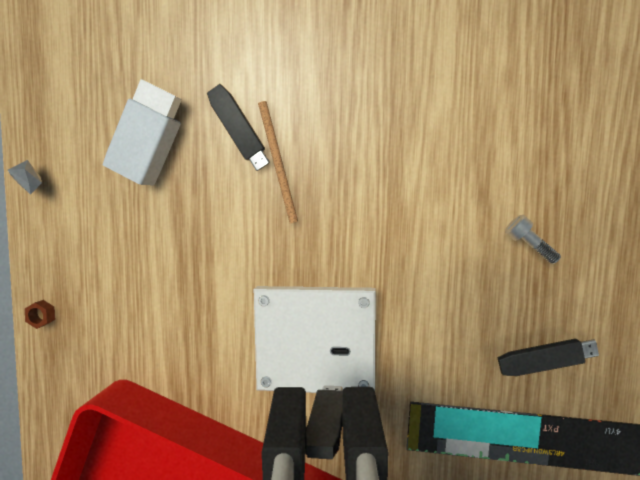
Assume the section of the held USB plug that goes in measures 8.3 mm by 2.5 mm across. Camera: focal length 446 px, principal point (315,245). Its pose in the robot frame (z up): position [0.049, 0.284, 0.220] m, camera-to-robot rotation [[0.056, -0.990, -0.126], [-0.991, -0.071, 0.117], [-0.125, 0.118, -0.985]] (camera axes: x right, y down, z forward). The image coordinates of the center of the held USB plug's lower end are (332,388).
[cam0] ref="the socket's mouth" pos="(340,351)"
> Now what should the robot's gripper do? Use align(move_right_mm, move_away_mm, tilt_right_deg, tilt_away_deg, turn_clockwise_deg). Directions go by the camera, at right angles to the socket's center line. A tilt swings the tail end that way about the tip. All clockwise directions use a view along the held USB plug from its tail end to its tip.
align(0.0, 0.0, 0, 0, 0)
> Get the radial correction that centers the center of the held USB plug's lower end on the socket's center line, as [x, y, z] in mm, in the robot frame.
[0.0, 0.0, 0.0]
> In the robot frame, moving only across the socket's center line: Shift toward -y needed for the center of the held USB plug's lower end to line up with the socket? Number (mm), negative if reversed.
0.0
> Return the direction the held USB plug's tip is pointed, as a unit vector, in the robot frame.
[0.00, 0.00, -1.00]
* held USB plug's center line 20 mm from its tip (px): (327,412)
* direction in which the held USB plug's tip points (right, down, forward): [0.12, -0.12, 0.99]
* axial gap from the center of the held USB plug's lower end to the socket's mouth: 42.2 mm
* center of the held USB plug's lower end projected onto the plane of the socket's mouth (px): (340,351)
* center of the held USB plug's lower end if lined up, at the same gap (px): (332,388)
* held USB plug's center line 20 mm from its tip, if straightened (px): (327,412)
